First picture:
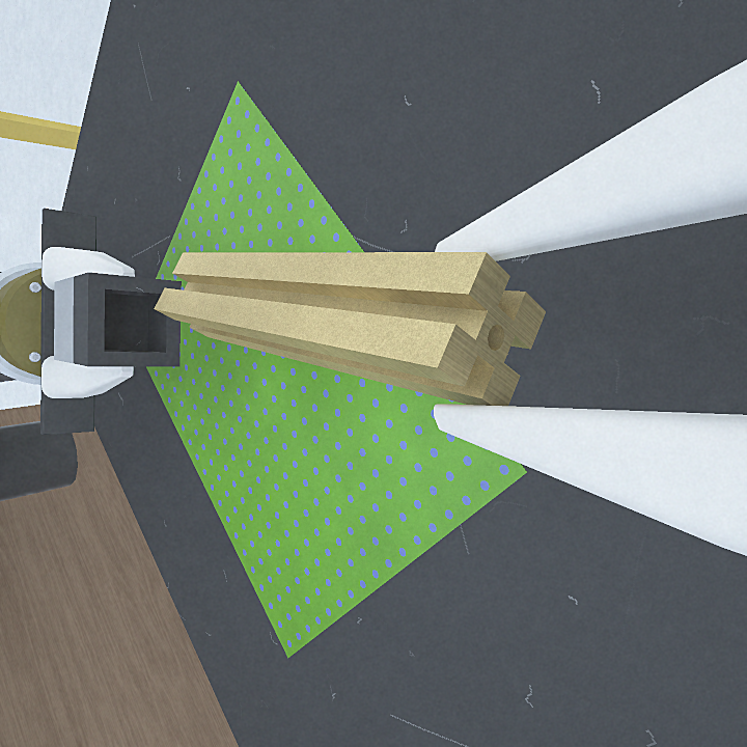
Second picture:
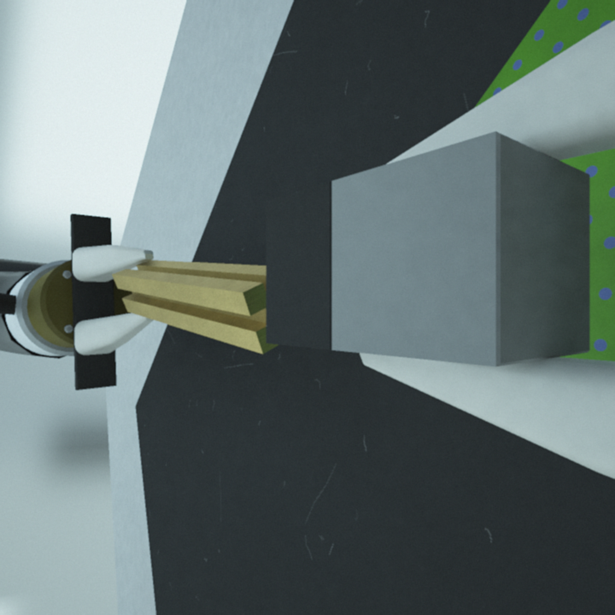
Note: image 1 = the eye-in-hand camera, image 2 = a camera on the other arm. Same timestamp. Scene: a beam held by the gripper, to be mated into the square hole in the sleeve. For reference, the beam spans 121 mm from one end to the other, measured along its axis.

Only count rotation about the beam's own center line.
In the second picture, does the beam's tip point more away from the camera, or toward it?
toward
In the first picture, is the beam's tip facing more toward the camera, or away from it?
away
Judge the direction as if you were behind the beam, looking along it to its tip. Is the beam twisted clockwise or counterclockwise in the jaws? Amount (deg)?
23 deg clockwise
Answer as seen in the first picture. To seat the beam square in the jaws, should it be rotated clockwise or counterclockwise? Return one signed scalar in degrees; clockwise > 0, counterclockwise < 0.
-23
